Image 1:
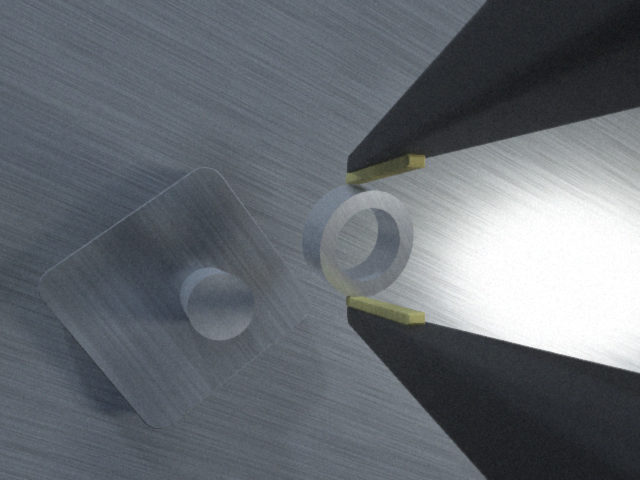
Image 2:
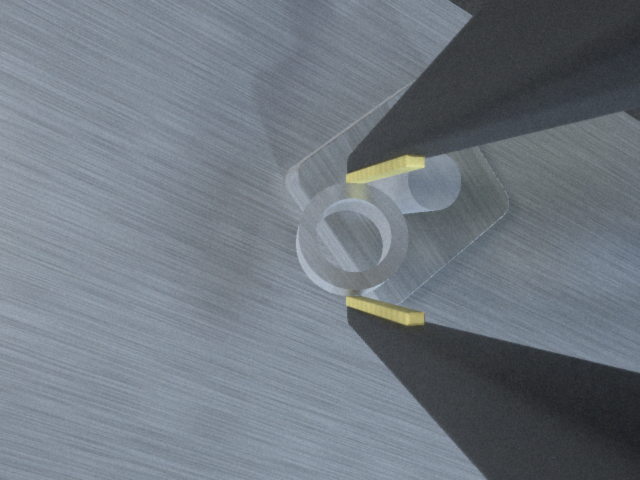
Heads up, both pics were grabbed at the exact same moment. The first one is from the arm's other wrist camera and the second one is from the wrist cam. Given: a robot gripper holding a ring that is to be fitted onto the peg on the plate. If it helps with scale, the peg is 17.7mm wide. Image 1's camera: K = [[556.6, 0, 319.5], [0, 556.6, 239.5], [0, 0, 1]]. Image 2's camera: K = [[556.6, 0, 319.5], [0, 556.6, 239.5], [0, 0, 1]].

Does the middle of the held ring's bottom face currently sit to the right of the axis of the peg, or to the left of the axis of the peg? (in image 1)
Right
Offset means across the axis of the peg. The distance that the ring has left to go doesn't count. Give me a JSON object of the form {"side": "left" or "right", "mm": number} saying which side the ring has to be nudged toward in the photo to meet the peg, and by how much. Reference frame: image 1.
{"side": "left", "mm": 31.6}
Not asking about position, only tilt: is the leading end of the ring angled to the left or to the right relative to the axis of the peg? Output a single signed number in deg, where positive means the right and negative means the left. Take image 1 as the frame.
-11
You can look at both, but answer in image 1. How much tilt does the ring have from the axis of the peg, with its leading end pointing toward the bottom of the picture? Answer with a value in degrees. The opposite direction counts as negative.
-14
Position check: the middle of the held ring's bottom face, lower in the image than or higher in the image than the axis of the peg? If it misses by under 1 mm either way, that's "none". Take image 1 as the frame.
Higher
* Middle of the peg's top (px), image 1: (221, 306)
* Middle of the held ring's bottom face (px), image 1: (348, 235)
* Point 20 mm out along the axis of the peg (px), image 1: (232, 316)
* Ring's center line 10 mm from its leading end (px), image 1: (368, 245)
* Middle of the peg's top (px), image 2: (435, 180)
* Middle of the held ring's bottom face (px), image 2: (347, 244)
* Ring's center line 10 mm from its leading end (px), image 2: (353, 234)
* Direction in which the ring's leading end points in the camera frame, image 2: [-0.10, 0.25, 0.96]
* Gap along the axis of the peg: 0.0108 m
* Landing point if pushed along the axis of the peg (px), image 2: (334, 244)
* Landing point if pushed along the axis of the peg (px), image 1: (334, 235)
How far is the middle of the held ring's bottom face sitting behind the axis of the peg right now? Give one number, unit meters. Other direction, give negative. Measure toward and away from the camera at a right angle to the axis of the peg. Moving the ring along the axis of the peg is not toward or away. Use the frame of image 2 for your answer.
-0.0337
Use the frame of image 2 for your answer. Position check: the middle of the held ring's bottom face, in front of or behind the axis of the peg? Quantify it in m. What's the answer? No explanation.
0.0337 m in front
